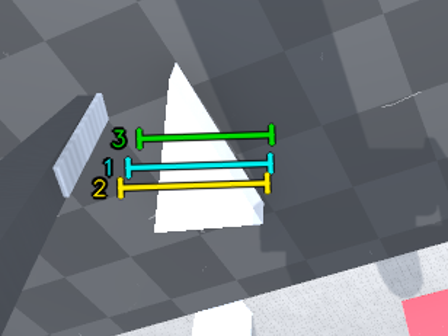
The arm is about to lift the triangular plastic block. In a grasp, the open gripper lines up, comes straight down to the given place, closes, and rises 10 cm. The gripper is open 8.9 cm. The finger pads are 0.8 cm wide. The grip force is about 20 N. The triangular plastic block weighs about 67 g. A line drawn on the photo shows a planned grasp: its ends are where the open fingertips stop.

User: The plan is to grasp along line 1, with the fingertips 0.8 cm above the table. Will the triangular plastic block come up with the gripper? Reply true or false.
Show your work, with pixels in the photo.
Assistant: Open fingertips: [128, 167] and [270, 163]
Way in: clear.
The fingers overlap it by 1.0 cm from their tips.
Width at the pads: 4.5 cm
Once gripped, the pads press on it about 15° from head-on.
Weight: about 67 g
Center of mass: [199, 174], 0.7 cm horizontally from the middle of where it's gripped
The pads can hold that.
Answer: true
